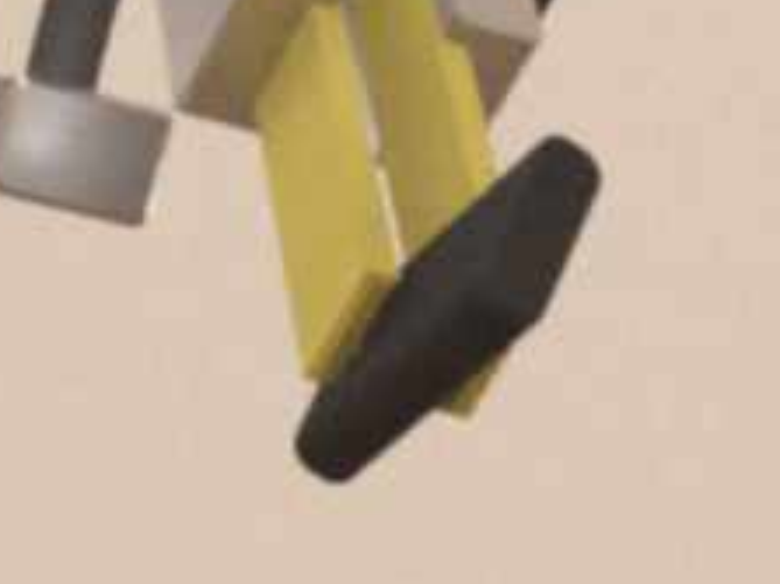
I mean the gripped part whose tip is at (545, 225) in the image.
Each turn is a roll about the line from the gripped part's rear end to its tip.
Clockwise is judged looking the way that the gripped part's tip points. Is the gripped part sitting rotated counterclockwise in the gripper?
Yes

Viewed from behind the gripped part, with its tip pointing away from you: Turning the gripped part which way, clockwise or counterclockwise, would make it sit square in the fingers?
Clockwise
